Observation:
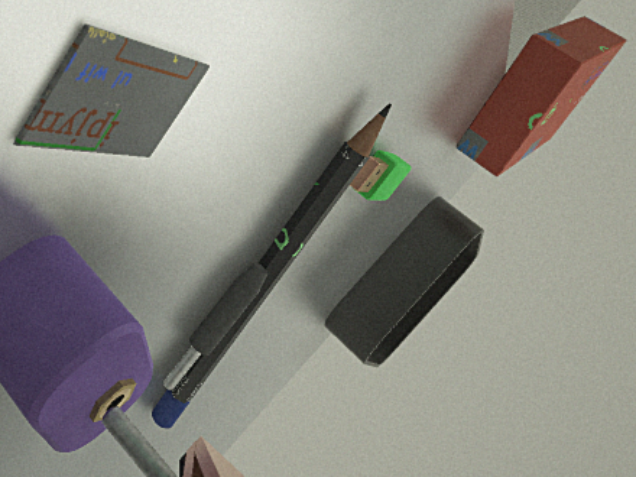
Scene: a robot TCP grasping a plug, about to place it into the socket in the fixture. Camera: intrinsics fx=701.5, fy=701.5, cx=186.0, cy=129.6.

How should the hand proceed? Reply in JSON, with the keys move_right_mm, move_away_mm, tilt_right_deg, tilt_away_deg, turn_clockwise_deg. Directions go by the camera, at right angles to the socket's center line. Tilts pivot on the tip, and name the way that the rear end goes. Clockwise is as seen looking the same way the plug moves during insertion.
{"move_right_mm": 2.0, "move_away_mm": 6.0, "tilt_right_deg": -1, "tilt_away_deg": 0, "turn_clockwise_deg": 0}

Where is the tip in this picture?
(108, 412)

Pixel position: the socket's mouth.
(115, 402)

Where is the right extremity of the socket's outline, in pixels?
(124, 394)

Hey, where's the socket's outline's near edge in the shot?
(113, 400)

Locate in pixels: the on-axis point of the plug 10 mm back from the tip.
(145, 456)

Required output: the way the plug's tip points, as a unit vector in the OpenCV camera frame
[-0.68, -0.58, 0.45]

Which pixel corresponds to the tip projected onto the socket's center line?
(122, 411)

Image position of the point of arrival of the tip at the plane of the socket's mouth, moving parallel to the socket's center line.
(101, 402)
